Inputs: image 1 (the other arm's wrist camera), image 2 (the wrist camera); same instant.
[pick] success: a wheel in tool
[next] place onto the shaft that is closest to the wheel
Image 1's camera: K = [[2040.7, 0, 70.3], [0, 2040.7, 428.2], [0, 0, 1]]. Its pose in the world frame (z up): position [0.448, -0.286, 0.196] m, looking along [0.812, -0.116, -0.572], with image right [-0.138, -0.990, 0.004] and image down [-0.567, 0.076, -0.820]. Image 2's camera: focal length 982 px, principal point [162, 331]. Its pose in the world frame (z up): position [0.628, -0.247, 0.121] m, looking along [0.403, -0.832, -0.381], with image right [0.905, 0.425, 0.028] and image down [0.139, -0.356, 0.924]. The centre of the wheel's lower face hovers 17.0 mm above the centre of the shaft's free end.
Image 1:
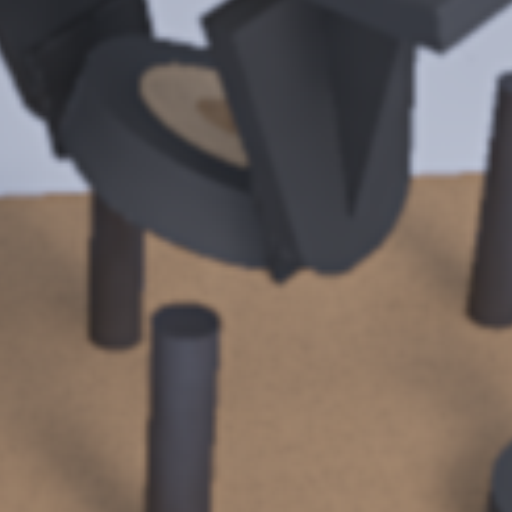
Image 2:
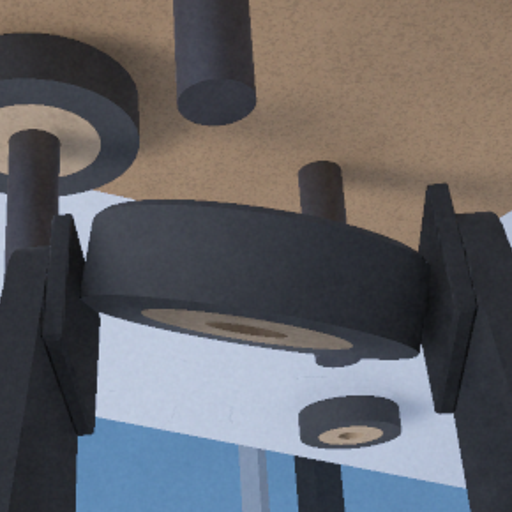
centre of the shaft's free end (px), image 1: [185, 320]
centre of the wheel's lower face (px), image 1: [200, 185]
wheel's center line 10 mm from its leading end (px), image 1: [229, 122]
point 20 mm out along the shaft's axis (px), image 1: [191, 189]
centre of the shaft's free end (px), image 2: [216, 103]
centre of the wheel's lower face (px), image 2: [259, 243]
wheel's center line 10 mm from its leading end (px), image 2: [246, 324]
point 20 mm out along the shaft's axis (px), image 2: [225, 247]
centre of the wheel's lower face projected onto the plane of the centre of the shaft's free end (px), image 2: [251, 125]
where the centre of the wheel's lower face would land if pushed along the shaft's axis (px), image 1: [195, 294]
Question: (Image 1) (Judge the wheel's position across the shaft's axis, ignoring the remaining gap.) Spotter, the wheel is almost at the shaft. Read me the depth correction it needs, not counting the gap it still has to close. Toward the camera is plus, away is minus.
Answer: +6.7 mm
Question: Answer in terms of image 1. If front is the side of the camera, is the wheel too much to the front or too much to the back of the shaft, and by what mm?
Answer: Too much to the back, 6.7 mm.
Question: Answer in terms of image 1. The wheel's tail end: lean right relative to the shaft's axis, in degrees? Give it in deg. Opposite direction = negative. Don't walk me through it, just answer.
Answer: 20
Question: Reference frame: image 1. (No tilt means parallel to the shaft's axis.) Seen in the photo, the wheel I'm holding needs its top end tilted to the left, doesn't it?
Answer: Yes
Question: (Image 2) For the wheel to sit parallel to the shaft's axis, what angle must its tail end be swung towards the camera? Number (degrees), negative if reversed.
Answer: 16
